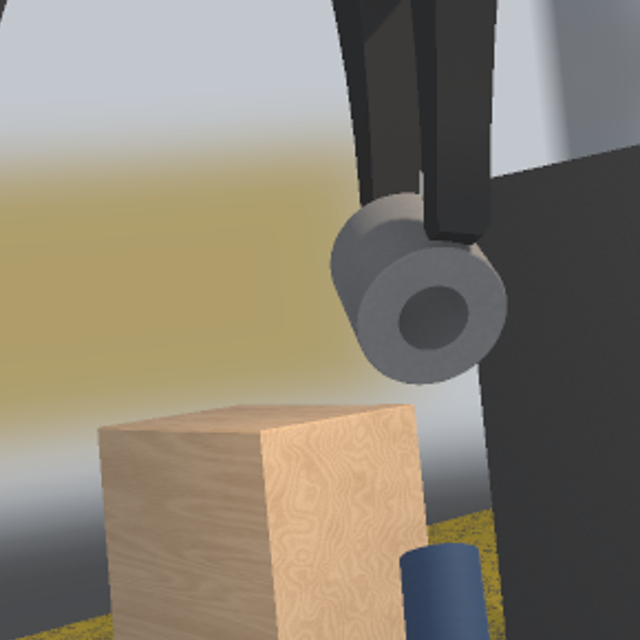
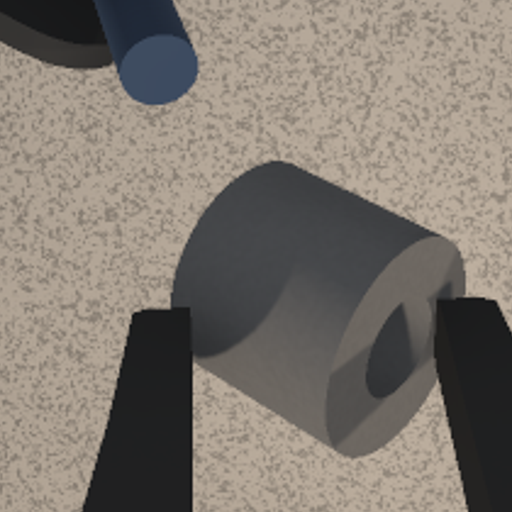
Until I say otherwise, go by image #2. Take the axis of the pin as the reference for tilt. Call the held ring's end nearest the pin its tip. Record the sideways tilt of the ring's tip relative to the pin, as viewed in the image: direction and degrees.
Left, 32°
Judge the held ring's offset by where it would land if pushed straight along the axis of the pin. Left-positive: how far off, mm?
-1 mm
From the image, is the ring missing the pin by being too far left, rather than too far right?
No
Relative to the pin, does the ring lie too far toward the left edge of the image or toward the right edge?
It lies too far toward the right edge.
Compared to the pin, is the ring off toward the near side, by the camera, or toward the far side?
Toward the far side, 4 mm.
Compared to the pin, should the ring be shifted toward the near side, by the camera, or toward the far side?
Toward the near side, 4 mm.
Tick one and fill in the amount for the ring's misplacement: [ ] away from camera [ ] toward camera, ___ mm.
Away from camera, 4 mm
